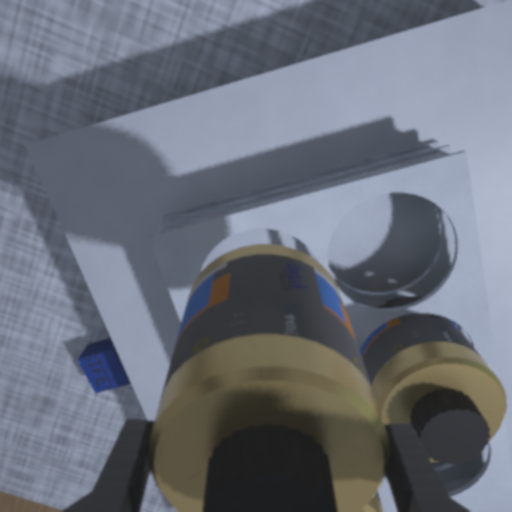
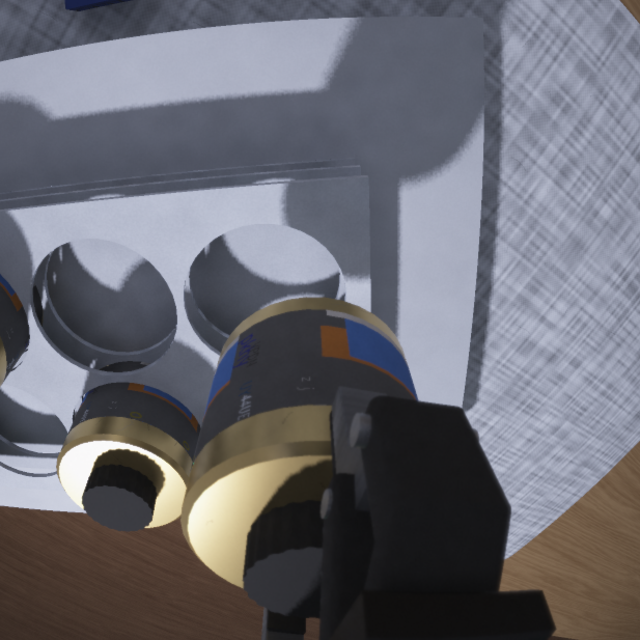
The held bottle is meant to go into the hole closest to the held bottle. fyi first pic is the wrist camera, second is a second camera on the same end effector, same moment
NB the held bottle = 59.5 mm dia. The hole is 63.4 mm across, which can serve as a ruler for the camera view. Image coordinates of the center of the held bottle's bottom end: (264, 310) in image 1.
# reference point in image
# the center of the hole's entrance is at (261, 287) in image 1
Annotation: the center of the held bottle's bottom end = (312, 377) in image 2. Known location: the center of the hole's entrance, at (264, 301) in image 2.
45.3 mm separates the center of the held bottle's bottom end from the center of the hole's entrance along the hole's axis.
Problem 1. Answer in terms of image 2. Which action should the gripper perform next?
Swing the held bottle's back end 4° right, pivoting on its leading end. Move the held bottle 14.4 mm left and 4.6 mm to the near side. Then slide it straight in.
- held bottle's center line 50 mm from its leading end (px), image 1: (267, 421)
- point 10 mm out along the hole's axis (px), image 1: (261, 297)
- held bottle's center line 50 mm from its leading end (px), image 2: (314, 497)
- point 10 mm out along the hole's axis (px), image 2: (264, 313)
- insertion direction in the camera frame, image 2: [-0.06, -0.36, 0.93]
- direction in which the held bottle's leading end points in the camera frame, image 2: [0.01, -0.35, 0.94]
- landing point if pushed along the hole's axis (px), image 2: (302, 308)
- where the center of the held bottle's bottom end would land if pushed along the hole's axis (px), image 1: (263, 259)

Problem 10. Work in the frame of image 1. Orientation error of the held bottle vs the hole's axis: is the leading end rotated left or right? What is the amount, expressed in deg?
0°
